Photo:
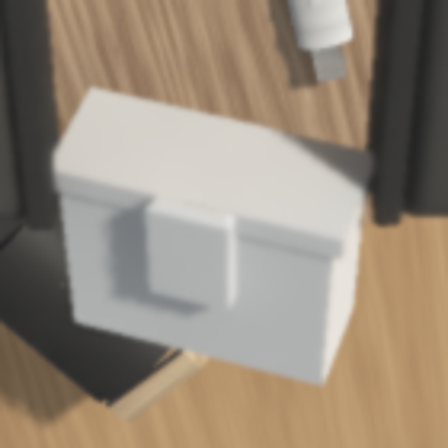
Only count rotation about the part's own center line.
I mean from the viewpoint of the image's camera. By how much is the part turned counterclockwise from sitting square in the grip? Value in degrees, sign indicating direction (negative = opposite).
-19

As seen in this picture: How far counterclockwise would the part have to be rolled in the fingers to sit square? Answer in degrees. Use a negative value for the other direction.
19

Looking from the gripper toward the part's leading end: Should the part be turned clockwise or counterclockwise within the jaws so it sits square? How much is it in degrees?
counterclockwise, 19°

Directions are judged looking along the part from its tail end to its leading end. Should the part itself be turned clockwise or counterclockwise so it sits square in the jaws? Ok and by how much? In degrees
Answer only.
counterclockwise, 19°
